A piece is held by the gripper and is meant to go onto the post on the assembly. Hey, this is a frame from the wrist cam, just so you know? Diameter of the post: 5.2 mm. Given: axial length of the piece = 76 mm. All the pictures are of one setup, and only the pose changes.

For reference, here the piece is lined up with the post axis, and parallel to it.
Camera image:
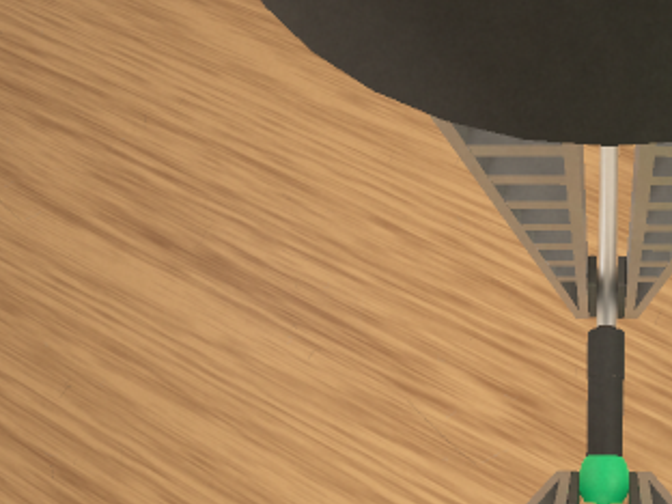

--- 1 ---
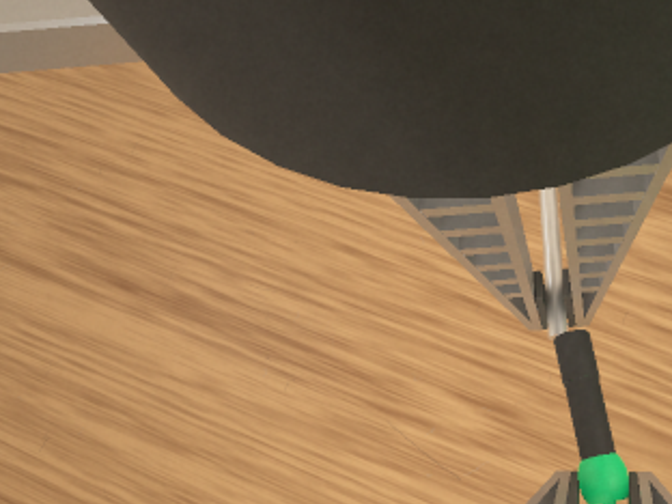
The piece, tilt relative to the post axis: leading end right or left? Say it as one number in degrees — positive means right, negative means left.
-8

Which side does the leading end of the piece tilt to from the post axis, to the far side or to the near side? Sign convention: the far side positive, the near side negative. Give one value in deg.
0

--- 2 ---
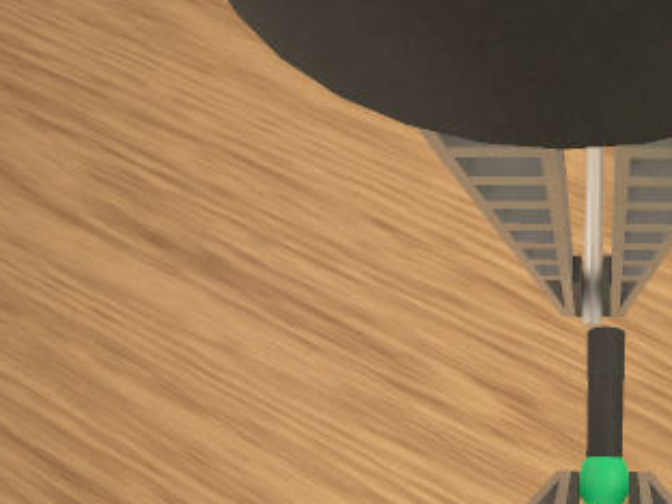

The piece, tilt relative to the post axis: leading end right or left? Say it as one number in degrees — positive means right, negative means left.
0

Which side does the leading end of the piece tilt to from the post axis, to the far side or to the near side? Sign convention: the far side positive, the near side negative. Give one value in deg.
-2

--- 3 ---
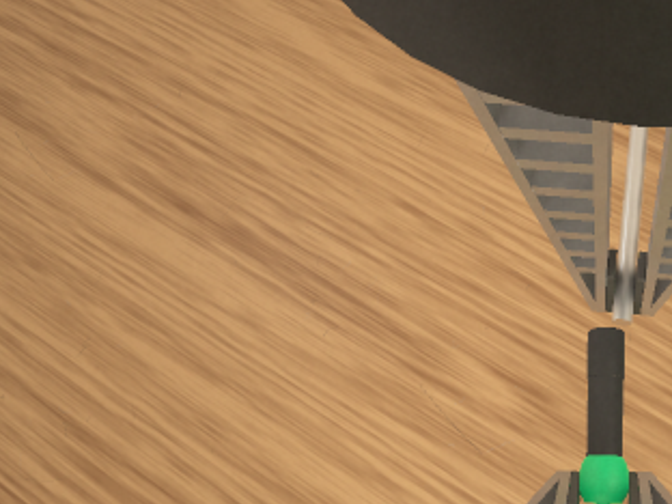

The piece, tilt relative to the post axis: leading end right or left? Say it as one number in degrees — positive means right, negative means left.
-4

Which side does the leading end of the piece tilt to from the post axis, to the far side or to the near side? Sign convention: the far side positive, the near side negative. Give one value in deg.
0

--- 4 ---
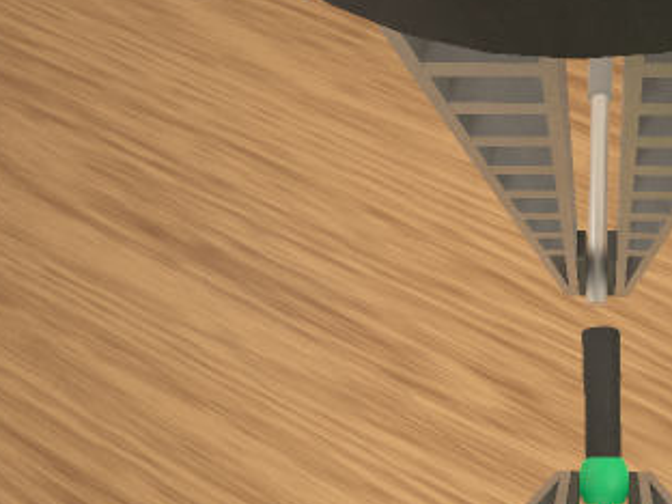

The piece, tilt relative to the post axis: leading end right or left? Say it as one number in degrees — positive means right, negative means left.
-2

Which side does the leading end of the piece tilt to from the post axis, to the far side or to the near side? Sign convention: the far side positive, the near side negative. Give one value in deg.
-3

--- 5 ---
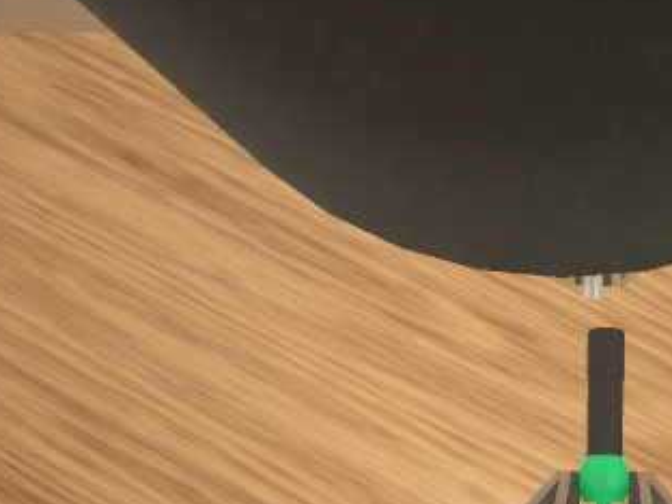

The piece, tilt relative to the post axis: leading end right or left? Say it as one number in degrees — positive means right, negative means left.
0

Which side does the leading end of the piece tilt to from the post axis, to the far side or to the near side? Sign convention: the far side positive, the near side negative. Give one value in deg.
9

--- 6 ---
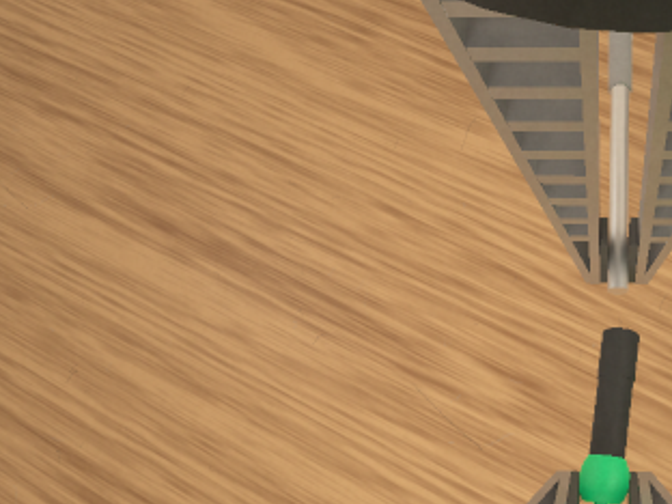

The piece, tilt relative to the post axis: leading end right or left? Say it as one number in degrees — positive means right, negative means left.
6

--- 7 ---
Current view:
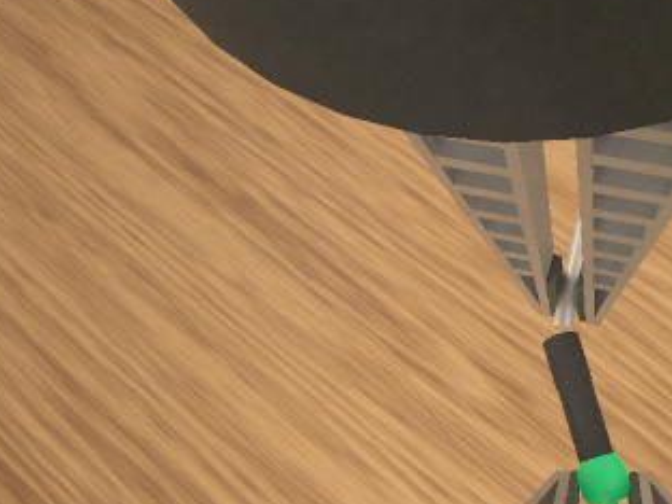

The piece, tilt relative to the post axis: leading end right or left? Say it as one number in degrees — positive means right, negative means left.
-28
